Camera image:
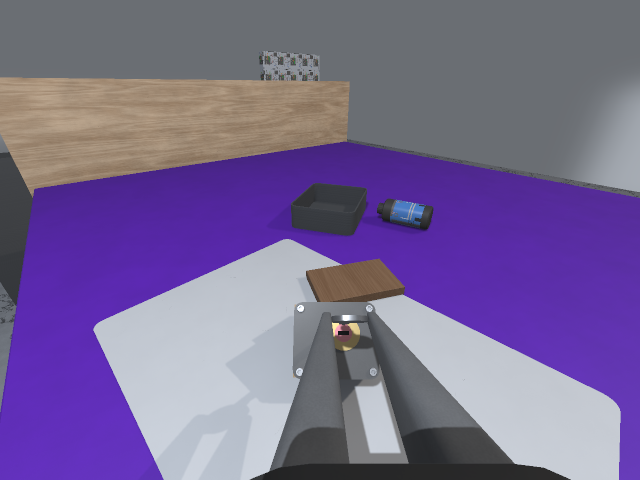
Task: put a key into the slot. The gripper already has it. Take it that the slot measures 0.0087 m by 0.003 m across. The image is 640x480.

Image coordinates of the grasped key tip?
[343, 323]

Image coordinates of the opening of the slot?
[343, 332]

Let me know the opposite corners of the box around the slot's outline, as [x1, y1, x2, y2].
[338, 330, 348, 334]

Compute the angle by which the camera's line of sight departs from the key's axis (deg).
7

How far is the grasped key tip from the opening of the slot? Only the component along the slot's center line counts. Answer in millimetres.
Can't tell exactly from nearly end-on: about 0 to 11 mm. A side view would settle it.

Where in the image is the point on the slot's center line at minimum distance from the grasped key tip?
[344, 332]

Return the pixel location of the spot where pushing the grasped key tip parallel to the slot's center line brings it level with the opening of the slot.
[342, 323]

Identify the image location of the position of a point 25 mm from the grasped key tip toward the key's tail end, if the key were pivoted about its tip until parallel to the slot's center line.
[346, 320]

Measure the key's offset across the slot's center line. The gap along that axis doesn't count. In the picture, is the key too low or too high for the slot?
It's too high in the picture.

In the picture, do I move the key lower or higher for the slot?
Move it lower in the picture.

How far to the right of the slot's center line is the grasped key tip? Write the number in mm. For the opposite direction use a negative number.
-0.5
